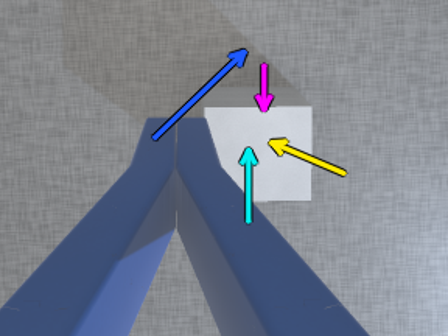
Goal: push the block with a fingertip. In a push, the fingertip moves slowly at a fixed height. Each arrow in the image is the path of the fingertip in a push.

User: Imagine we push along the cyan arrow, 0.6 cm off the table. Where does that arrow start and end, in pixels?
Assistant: From [248, 221] to [248, 150]

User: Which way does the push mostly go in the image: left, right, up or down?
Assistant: up

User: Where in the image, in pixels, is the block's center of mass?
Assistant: [252, 140]

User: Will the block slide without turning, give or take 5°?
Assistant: Yes.
